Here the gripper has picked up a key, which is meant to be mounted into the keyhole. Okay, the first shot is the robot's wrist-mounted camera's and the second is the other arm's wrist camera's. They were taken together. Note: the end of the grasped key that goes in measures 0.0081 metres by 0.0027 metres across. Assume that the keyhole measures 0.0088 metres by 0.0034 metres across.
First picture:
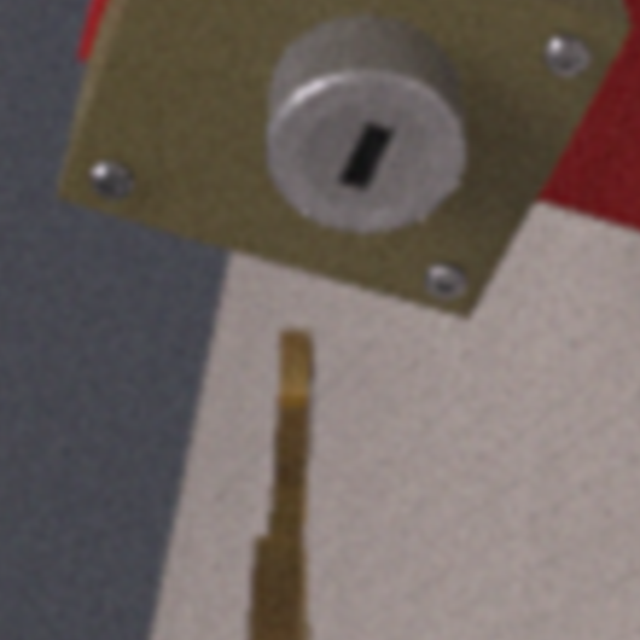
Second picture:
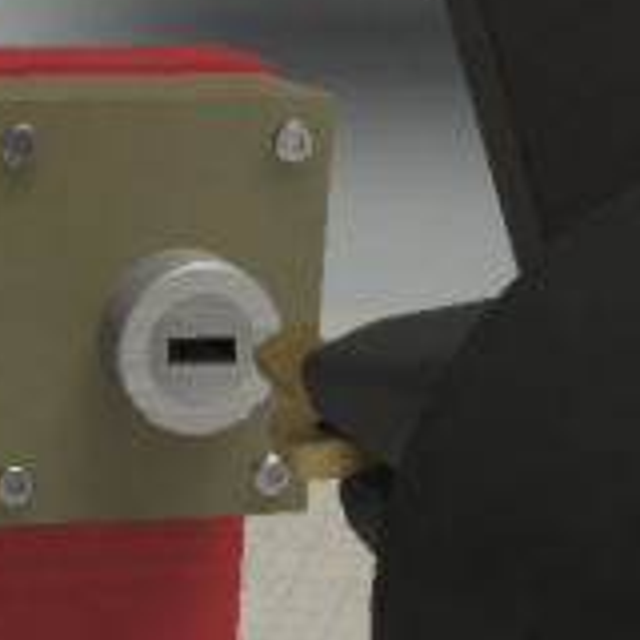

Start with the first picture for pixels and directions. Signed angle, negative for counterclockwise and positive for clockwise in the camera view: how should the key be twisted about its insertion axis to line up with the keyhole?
21.3°
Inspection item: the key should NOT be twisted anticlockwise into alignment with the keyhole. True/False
True
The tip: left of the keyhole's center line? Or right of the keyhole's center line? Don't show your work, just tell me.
Left
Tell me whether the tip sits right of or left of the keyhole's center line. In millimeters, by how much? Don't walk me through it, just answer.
6.6 mm left
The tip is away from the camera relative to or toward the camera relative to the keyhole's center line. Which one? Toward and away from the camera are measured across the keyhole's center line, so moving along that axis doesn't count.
Toward
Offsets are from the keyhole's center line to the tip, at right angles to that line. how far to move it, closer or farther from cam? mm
farther, 2.6 mm
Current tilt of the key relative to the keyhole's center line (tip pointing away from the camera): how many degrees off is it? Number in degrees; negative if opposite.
-3.3
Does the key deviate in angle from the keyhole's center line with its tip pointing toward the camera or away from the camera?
Toward
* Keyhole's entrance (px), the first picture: [366, 156]
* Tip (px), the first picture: [297, 339]
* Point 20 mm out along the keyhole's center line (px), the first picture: [368, 275]
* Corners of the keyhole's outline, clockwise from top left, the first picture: [366, 120], [396, 129], [366, 191], [337, 182]
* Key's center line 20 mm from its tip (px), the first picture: [288, 507]
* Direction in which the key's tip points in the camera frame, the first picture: [0.01, -0.56, 0.83]
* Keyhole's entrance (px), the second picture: [201, 350]
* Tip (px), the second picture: [282, 342]
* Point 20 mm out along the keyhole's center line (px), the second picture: [246, 383]
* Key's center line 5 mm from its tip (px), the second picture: [293, 351]
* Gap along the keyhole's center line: 32.2 mm
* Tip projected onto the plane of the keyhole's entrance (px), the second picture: [205, 292]
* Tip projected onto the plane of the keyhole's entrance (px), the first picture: [304, 136]
